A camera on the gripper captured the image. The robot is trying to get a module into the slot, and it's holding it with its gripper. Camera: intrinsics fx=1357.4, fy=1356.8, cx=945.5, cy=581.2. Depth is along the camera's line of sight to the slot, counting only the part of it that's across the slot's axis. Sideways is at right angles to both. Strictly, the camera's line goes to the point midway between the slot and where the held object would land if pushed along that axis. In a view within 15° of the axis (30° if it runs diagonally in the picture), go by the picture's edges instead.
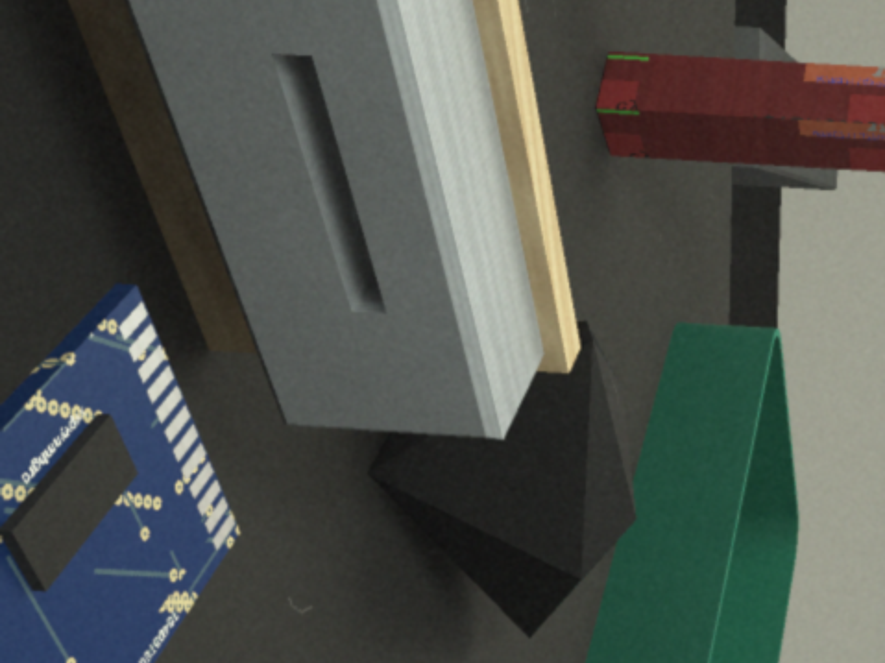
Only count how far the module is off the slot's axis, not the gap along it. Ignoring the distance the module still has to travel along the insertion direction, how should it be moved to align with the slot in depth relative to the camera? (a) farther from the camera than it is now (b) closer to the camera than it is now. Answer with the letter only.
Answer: b
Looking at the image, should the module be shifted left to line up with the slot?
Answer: Yes
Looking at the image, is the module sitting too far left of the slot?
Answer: No
